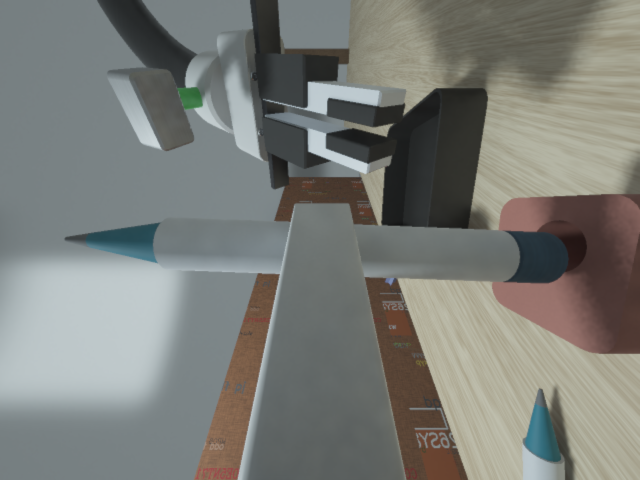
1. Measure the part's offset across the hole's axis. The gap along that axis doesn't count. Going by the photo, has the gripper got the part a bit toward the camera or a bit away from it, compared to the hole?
A bit toward the camera, 1.9 mm.

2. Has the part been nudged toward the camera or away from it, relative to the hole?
Toward it

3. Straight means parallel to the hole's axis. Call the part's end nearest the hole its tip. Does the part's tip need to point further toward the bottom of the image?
No

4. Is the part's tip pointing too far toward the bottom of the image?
Yes

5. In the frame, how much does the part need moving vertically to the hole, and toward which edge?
3.5 mm, toward the top edge
